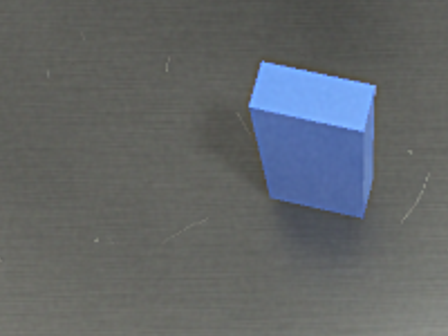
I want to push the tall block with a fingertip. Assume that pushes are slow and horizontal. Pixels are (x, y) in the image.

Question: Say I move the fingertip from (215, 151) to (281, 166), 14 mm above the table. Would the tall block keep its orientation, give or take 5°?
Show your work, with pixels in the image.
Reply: In the image, it goes mostly right.
The center of mass is at (317, 147). Projected to the push's height, it's at (320, 176).
The push's line passes through the center of mass.
Pushing right, through the center of mass, slides it with almost no turn.
Answer: Yes
